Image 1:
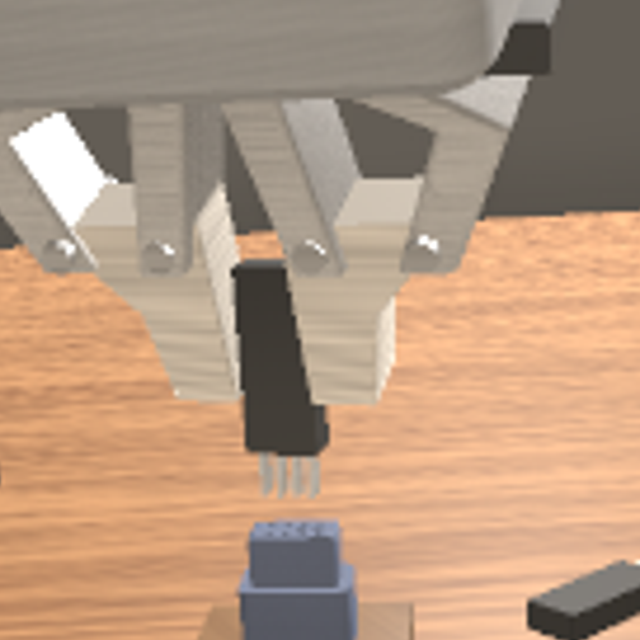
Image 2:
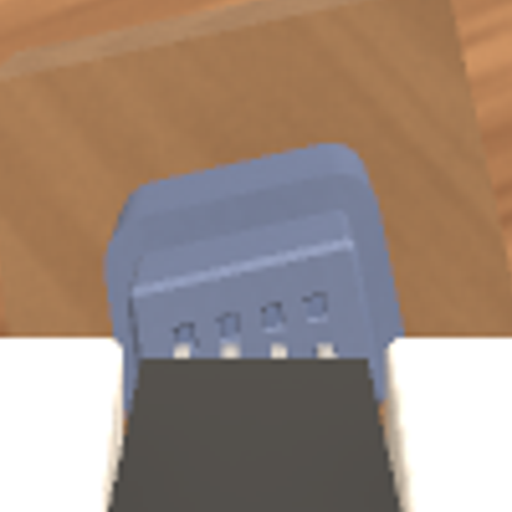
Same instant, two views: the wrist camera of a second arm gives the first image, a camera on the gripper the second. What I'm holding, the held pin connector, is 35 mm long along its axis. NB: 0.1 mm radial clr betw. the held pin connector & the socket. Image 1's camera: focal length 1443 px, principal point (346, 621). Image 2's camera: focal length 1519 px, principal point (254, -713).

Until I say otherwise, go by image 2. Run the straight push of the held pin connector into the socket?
No. Twist the held pin connector 11 degrees counterclockwise, as seen from its rear end. Then guide it straight in.
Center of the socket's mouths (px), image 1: (293, 529)
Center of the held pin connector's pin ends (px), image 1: (291, 494)
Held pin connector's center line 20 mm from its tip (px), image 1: (282, 365)
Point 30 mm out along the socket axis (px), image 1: (280, 335)
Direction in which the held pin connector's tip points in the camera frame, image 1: [0.05, 0.91, 0.40]
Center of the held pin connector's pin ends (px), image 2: (254, 382)
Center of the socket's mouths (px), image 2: (254, 349)
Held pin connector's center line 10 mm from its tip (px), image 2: (254, 452)
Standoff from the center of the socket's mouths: 5.6 mm
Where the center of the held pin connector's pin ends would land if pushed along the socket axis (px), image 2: (254, 349)
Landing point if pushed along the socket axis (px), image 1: (293, 529)
